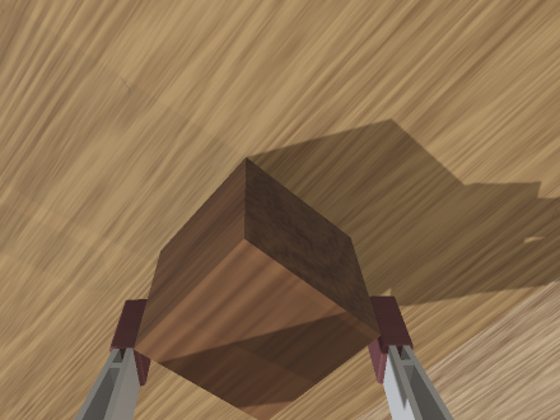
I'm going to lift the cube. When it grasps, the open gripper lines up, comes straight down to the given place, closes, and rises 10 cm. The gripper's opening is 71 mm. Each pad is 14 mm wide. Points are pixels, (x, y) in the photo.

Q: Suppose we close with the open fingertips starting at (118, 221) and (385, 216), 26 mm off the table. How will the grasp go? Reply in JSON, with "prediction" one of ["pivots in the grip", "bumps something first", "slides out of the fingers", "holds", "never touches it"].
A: {"prediction": "slides out of the fingers"}
